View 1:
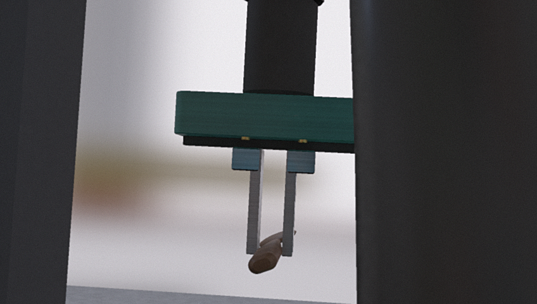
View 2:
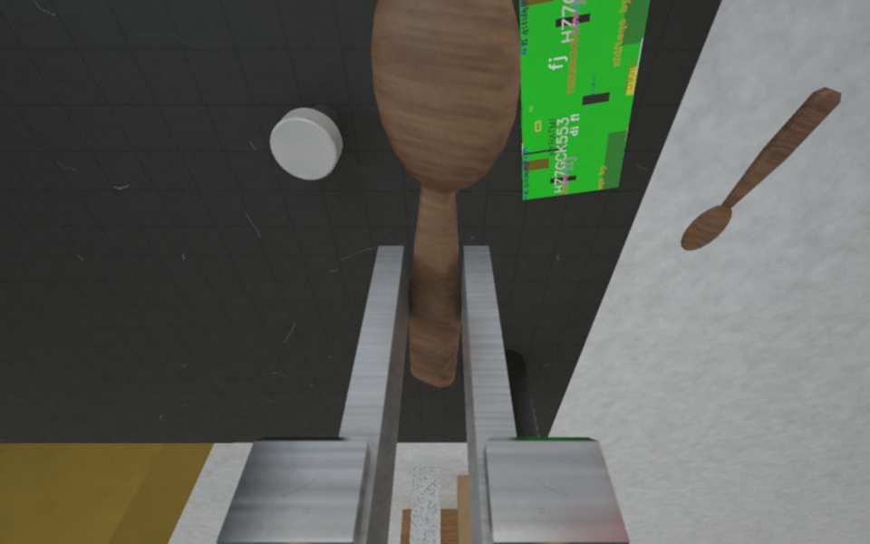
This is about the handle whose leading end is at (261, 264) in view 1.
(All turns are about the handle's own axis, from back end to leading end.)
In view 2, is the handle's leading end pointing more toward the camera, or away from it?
away
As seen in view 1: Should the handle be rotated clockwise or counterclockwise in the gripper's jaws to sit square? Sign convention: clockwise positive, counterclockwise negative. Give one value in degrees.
22.7
